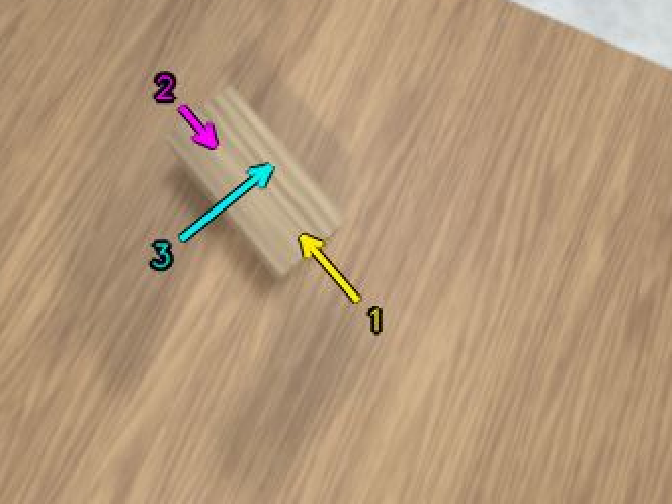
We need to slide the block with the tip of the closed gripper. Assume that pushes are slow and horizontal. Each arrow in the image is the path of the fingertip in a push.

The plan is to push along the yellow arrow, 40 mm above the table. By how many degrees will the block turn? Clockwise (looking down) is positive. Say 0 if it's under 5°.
0
